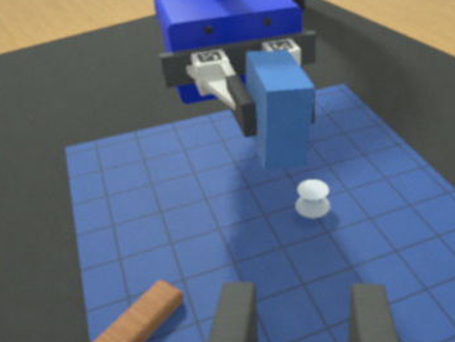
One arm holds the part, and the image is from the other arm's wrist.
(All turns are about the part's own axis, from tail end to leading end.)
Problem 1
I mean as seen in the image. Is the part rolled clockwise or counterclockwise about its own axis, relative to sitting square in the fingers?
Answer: Clockwise

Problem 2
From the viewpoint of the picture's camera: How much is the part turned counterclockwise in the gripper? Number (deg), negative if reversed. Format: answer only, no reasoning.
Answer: -5
